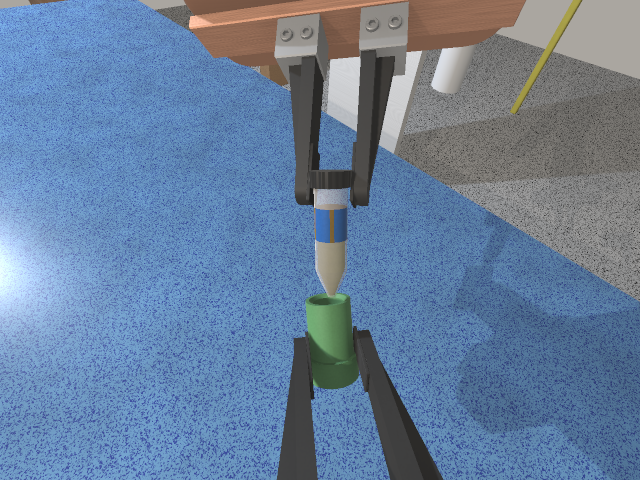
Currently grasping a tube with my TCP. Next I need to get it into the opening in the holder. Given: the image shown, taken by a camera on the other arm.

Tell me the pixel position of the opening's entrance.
(327, 298)
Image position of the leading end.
(331, 295)
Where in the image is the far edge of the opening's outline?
(327, 294)
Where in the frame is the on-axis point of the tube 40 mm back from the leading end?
(330, 196)
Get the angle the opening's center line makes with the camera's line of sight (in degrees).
73 degrees
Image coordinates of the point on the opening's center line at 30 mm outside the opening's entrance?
(322, 226)
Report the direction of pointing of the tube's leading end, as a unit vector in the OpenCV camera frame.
[0.02, 0.96, 0.28]
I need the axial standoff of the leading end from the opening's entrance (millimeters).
1.9 mm
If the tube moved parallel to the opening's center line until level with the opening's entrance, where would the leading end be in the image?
(332, 300)
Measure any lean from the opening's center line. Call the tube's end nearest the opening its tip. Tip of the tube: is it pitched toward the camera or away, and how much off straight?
Away, 11°
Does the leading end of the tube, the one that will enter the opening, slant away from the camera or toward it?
away
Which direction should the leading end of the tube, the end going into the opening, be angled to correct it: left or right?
right
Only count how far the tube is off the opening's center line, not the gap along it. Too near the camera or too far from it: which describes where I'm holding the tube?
Too near the camera.
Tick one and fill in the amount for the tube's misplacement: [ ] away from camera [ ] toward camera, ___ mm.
Toward camera, 2.5 mm
